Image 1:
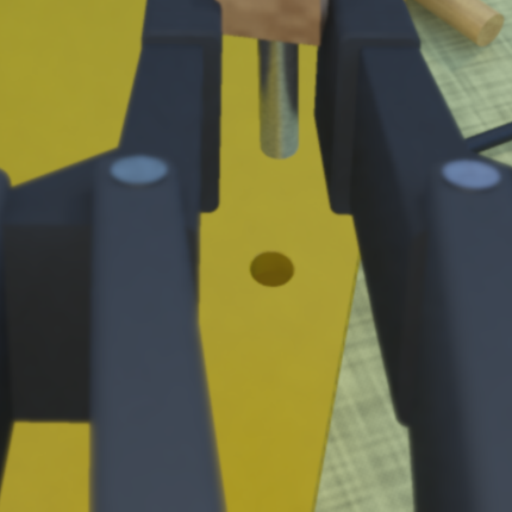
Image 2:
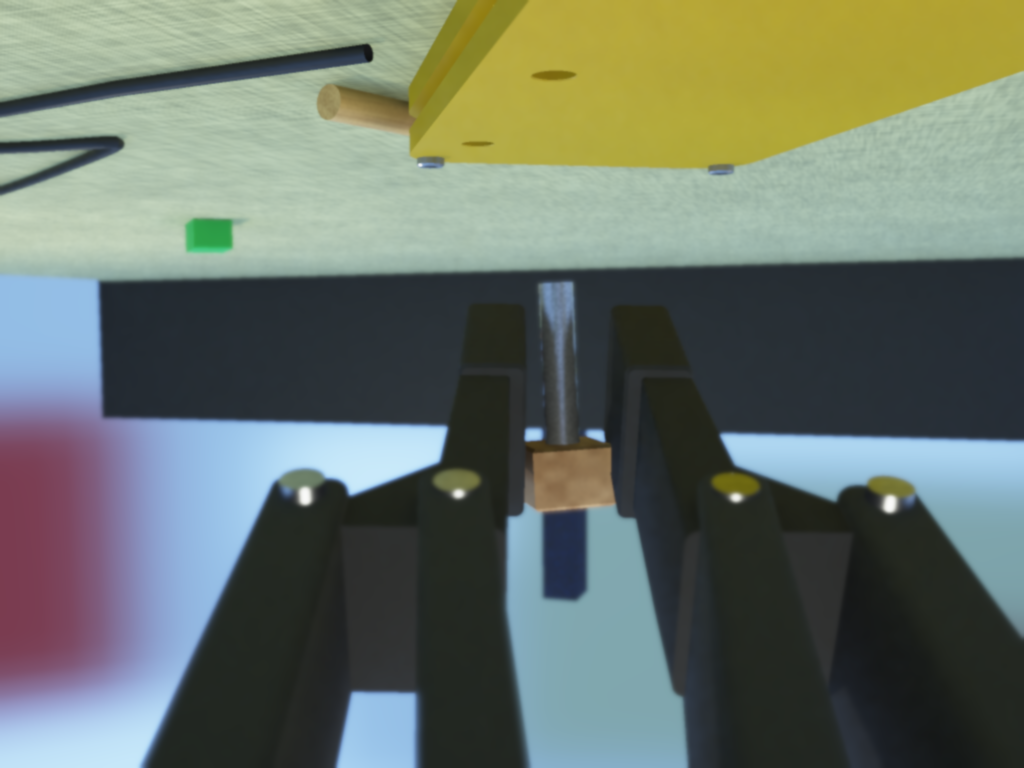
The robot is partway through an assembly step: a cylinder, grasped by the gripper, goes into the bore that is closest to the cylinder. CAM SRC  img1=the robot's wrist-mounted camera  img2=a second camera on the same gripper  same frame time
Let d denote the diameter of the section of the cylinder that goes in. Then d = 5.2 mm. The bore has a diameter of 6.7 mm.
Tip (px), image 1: (279, 145)
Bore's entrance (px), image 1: (271, 268)
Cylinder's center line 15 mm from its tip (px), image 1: (278, 63)
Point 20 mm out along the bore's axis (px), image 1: (275, 181)
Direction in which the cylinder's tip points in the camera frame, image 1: [0.05, 0.74, 0.67]
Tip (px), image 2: (555, 283)
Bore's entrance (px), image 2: (554, 76)
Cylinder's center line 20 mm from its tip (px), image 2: (561, 416)
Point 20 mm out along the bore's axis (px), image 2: (555, 210)
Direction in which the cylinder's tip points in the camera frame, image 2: [-0.05, -1.00, -0.06]
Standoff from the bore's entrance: 31 mm
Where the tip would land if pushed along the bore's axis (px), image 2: (554, 70)
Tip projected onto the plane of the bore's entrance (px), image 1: (273, 285)

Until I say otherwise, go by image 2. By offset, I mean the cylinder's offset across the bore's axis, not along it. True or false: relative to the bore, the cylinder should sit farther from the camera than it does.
True

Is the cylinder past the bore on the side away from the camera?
No

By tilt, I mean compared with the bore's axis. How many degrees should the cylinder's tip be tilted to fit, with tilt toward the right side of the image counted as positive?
2°

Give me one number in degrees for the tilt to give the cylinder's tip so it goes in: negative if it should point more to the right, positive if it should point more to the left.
-2°

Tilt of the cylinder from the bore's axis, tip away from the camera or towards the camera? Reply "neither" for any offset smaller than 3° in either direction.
neither

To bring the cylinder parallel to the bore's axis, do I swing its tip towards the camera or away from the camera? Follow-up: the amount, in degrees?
0°
